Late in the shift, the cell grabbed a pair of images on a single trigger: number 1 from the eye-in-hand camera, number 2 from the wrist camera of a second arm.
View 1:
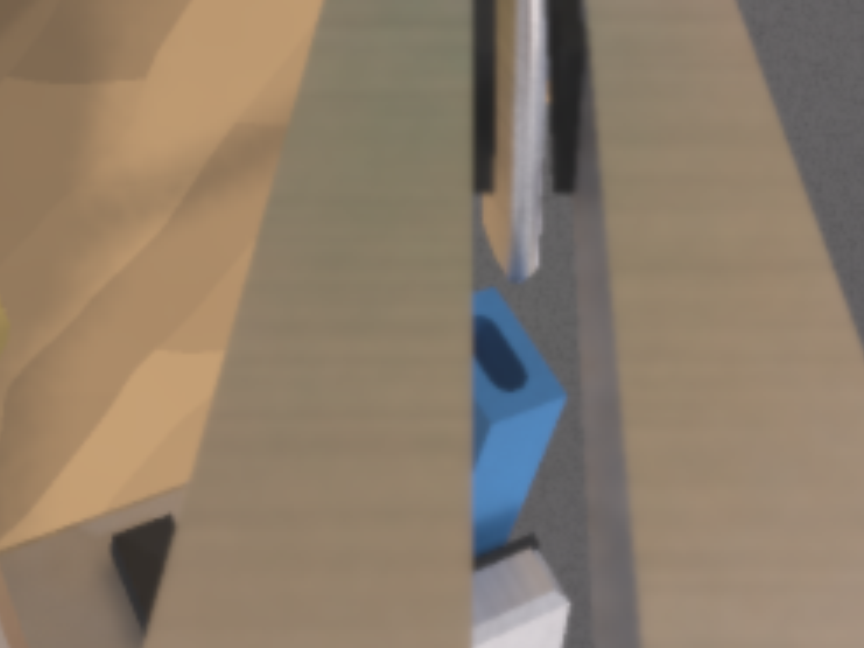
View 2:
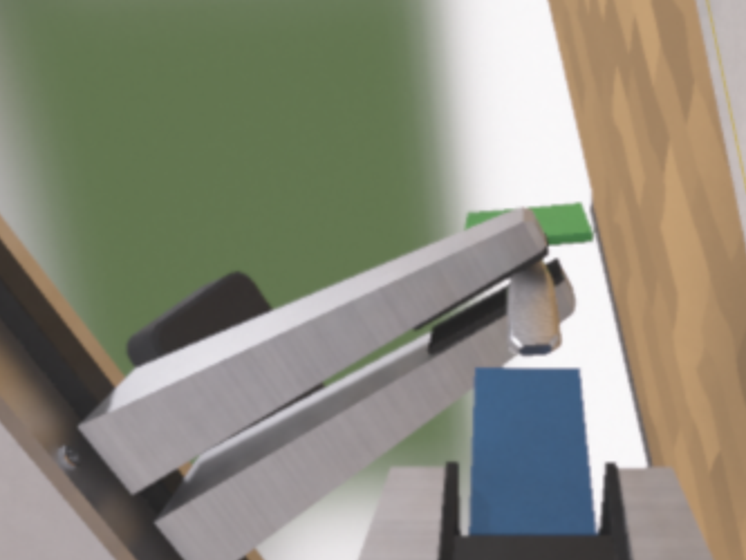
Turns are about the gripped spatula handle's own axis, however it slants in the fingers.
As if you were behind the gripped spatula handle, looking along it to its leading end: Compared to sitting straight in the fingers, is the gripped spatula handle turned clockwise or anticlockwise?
Anticlockwise

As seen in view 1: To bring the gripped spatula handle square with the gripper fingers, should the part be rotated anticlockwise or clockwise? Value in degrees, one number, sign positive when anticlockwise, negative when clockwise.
-24

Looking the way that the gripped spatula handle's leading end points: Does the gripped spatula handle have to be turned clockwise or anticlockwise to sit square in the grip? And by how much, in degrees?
Clockwise, 24 degrees

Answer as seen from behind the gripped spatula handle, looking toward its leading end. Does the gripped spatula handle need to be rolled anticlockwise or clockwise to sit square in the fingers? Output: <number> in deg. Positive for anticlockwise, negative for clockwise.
-24
